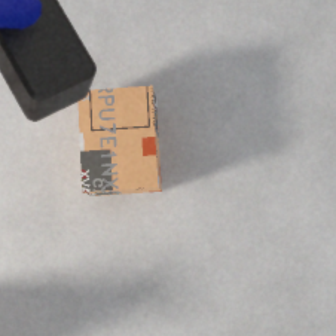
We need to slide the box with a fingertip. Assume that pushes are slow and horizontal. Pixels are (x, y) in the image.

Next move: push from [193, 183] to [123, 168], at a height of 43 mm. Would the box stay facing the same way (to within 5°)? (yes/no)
no
